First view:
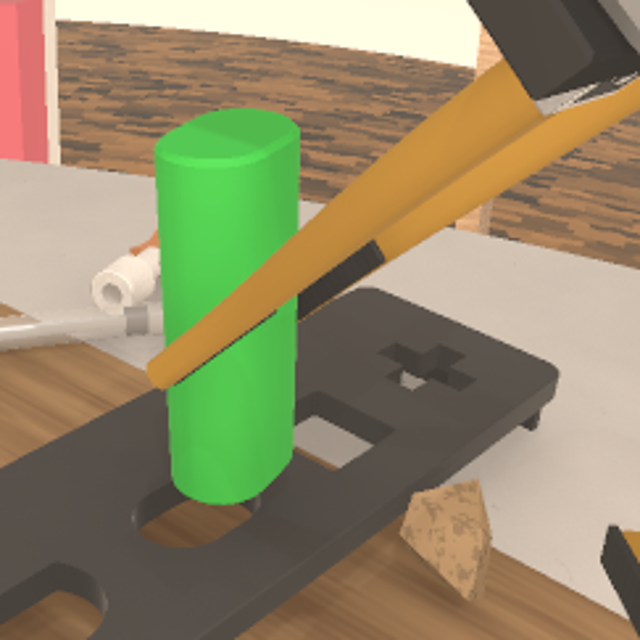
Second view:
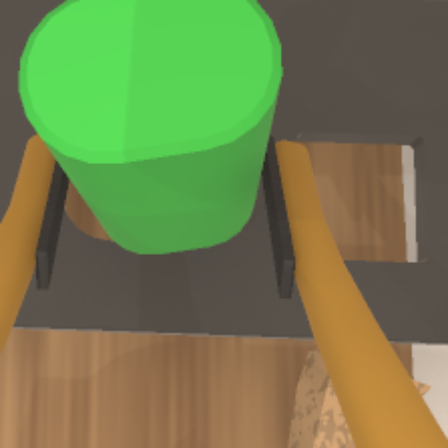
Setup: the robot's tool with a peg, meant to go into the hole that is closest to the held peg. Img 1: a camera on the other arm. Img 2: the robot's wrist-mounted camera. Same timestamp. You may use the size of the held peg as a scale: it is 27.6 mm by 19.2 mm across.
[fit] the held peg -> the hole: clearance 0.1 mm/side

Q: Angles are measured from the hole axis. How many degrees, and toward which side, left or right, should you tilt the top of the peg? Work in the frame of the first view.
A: 3 degrees, right
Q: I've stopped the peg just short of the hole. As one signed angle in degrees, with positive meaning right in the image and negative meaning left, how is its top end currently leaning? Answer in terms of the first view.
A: -3°
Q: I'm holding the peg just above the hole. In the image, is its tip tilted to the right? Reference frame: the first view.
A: Yes
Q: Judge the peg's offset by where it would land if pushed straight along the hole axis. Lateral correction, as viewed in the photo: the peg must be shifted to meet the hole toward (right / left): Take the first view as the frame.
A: Left
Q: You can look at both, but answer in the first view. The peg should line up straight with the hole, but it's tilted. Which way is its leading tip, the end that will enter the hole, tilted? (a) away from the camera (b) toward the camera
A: a
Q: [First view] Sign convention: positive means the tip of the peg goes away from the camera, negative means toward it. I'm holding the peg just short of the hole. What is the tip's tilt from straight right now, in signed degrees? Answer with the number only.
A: 3
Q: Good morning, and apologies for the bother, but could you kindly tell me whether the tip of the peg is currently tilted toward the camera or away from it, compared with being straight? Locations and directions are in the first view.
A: Away
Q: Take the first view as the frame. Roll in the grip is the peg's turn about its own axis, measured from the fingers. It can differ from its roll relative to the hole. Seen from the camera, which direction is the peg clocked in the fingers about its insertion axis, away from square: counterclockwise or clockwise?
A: counterclockwise
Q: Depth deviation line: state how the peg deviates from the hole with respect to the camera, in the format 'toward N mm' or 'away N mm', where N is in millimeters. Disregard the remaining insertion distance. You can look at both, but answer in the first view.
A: away 3.4 mm
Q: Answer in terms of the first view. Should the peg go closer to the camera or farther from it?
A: Closer
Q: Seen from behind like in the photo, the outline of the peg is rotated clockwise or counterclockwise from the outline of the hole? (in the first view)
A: counterclockwise
